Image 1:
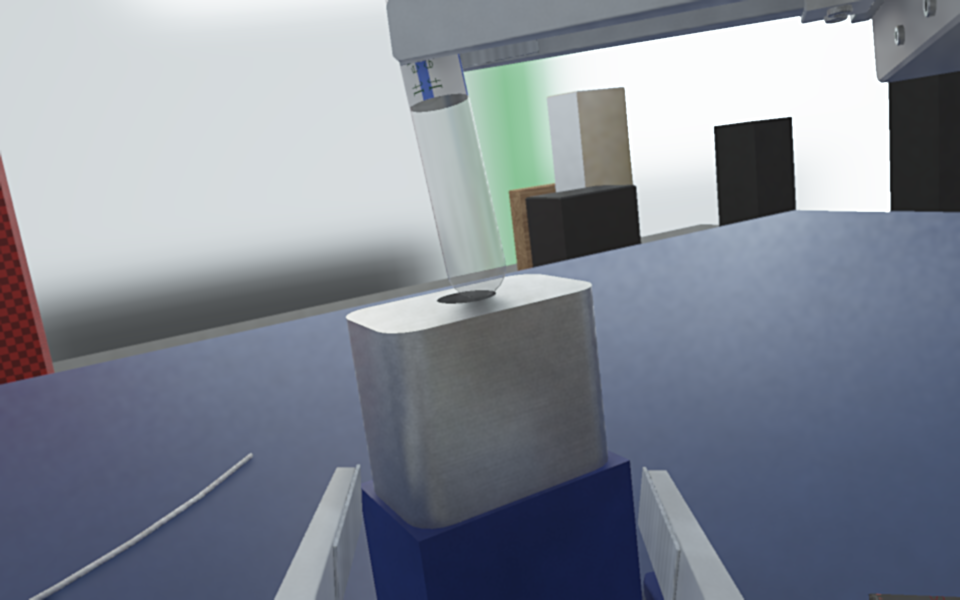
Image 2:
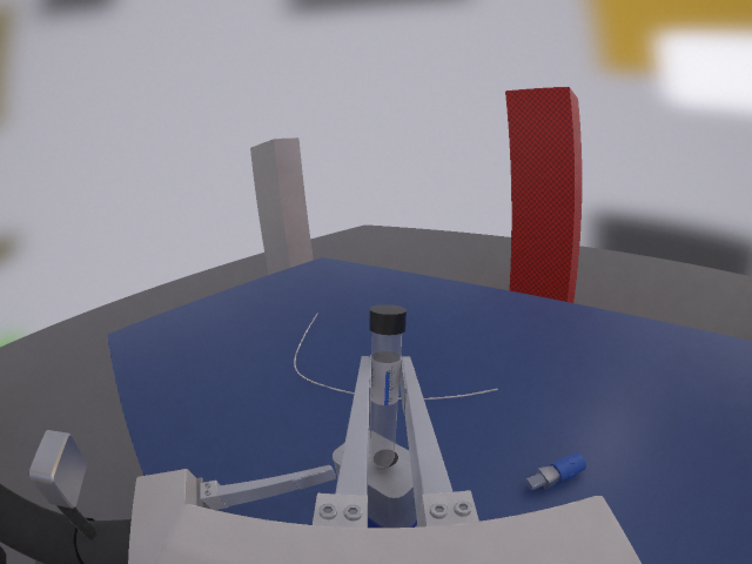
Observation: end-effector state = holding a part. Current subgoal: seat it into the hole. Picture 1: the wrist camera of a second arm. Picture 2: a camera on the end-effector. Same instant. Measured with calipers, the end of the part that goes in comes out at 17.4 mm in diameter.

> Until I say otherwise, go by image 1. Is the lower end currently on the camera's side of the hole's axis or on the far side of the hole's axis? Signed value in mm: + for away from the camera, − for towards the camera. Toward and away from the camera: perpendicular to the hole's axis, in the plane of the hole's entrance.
-5.3
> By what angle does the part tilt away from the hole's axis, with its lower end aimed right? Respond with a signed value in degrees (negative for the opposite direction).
5
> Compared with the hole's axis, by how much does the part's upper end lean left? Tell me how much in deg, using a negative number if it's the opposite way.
5
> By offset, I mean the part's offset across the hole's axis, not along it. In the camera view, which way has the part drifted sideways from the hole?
To the right
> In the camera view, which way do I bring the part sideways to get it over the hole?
To the left
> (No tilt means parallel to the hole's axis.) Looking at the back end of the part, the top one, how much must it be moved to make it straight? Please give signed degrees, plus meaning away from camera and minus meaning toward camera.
-9°
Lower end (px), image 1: (482, 296)
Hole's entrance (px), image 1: (466, 296)
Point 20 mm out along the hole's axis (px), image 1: (457, 230)
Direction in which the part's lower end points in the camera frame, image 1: [0.22, 0.97, 0.04]
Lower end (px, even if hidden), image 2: (381, 464)
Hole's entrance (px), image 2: (385, 458)
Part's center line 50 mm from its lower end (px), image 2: (384, 407)
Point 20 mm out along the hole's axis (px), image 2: (383, 439)
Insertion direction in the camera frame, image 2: [0.08, 0.94, 0.33]
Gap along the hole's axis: 0.4 mm
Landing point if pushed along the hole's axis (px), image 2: (381, 464)
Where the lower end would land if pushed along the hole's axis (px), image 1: (482, 298)
